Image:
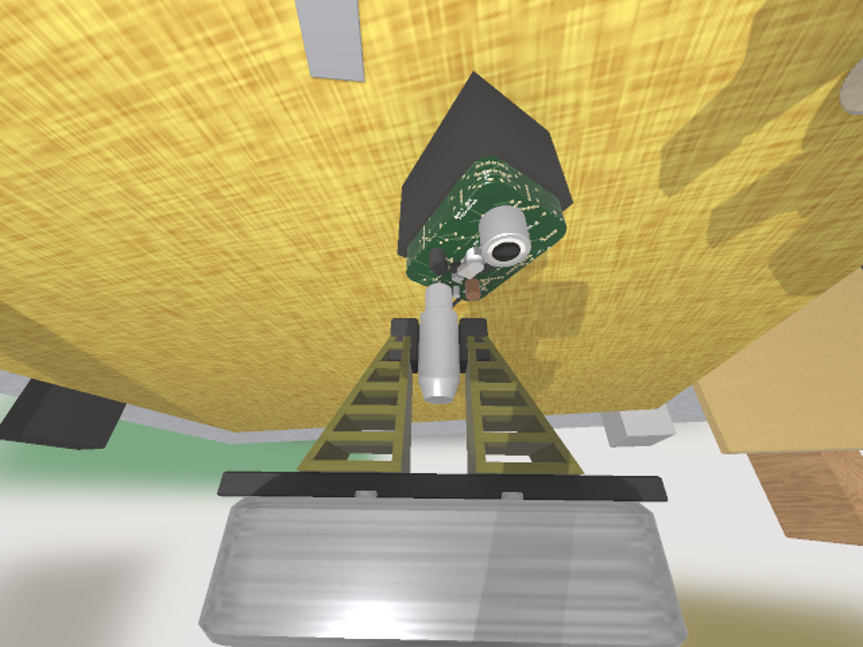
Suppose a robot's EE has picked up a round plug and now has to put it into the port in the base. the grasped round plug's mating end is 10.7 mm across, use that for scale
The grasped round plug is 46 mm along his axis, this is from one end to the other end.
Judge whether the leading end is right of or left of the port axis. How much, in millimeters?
27.5 mm left

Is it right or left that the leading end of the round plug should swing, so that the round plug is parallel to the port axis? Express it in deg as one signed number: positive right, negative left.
-1

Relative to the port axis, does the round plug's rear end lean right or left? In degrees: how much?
1° left

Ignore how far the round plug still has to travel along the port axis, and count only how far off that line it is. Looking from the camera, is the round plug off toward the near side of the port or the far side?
Far side

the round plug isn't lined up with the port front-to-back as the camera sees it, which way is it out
back, away from the camera

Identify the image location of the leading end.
(438, 288)

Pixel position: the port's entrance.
(506, 251)

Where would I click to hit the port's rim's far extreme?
(505, 261)

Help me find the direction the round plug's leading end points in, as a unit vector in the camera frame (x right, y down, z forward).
[0.01, -0.87, 0.49]

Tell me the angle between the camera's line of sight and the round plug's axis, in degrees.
54

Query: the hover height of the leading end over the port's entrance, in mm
7.3

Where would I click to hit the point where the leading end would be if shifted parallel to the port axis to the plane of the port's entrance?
(438, 274)

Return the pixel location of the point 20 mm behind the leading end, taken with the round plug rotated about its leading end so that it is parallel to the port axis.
(439, 330)

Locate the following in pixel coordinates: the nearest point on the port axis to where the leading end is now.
(508, 266)
